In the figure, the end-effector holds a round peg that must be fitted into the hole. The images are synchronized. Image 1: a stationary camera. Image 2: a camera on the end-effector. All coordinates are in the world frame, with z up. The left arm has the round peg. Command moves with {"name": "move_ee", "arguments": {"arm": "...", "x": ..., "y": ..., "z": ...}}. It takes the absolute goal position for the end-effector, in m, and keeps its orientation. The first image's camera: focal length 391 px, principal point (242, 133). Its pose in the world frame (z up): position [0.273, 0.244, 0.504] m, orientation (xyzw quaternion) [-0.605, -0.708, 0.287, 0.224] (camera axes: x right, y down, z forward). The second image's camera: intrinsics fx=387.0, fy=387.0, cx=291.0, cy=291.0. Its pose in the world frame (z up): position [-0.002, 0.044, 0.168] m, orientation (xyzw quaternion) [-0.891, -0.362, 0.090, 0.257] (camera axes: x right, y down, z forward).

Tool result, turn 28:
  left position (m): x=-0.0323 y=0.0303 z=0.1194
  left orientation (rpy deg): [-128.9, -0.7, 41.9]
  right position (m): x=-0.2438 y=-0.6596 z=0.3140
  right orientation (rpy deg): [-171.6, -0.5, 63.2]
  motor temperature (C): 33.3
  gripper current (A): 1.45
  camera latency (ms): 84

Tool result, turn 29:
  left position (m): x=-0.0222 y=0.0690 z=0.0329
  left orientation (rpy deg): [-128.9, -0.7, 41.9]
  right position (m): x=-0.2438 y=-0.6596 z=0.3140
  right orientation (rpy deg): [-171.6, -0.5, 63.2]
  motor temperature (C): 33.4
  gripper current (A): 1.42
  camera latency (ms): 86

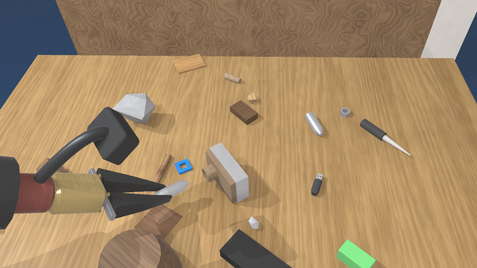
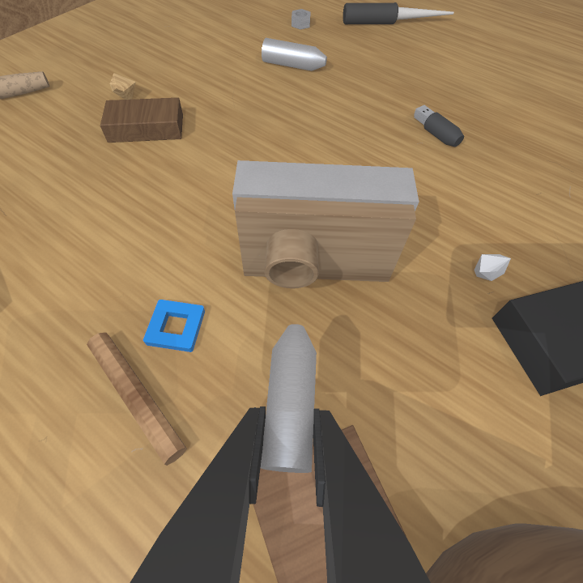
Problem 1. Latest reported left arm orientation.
[-128.9, -0.7, 41.9]
